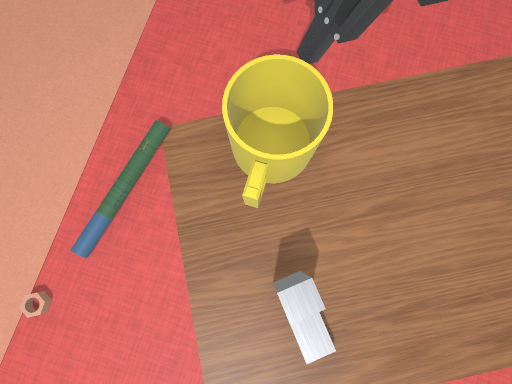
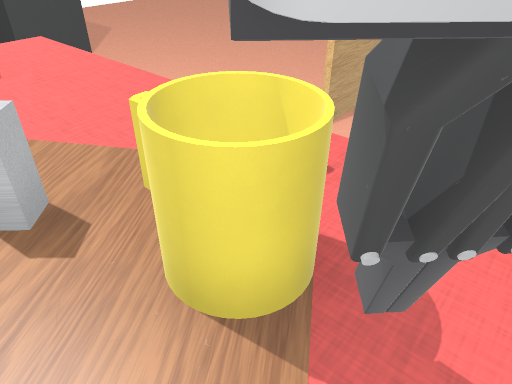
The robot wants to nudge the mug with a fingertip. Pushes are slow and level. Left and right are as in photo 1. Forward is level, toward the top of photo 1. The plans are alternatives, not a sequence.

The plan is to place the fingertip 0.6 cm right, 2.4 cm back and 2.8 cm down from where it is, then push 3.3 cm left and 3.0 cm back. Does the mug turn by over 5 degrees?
Yes.

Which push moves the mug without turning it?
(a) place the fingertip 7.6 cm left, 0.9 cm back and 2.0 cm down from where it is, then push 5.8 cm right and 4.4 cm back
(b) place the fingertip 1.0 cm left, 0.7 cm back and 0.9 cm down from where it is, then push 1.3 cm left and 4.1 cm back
(b)

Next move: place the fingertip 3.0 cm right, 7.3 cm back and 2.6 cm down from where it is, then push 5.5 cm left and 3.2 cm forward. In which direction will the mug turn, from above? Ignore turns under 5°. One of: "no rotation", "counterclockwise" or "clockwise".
counterclockwise

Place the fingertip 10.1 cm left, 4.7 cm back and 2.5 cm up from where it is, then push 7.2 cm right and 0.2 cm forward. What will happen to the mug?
It slides, and turns clockwise by about 50° (seen from above).

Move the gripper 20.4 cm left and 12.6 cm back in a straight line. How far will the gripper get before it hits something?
About 3.3 cm

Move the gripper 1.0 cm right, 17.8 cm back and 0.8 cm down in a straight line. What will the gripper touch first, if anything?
The mug
